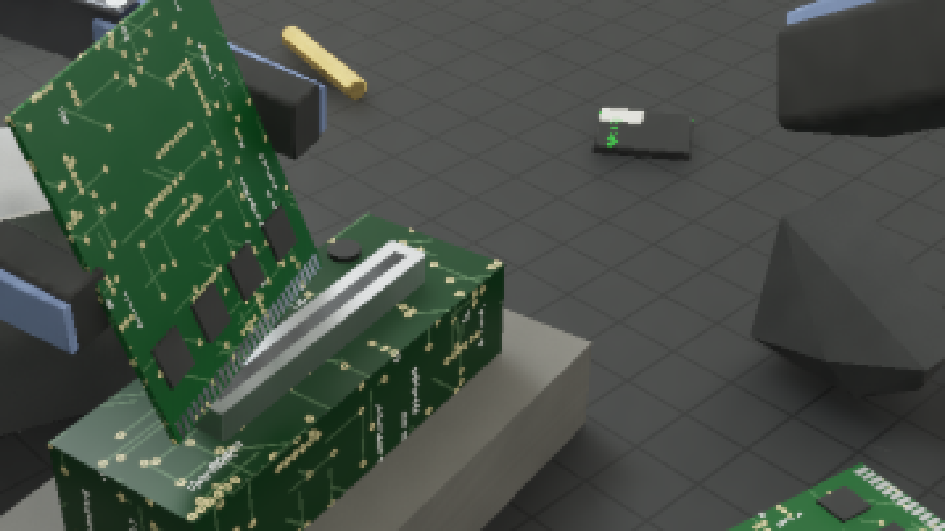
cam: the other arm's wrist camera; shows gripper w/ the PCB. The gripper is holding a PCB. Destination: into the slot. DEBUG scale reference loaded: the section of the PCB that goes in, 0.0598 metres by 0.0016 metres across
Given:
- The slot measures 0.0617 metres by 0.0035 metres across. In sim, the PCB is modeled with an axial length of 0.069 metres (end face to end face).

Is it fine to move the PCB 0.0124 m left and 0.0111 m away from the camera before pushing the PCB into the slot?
No. That move goes the wrong way. Swing the PCB's rear end 18° right and 7° towards the camera, pivoting on its bottom. Twist it 11° clockwise, as seen from its rear end. Move the PCB 0.0124 m right and 0.0111 m away from the camera. Then guide it straight in.
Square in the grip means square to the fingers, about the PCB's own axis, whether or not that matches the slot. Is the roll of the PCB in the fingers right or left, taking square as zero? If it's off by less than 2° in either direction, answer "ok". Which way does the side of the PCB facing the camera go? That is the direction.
Right
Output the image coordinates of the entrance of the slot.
[313, 320]
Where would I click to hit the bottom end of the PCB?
[253, 349]
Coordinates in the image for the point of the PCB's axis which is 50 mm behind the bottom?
[150, 128]
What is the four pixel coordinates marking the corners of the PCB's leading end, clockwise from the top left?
[315, 268], [321, 268], [182, 442], [176, 442]
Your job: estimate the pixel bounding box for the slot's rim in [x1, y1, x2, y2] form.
[206, 250, 407, 400]
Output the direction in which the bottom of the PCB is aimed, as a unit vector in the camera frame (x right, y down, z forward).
[0.36, 0.81, 0.46]
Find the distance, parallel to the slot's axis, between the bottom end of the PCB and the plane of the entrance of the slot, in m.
0.0019 m
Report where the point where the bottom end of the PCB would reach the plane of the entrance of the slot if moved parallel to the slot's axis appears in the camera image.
[254, 357]
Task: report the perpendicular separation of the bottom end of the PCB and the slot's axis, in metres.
0.0166 m
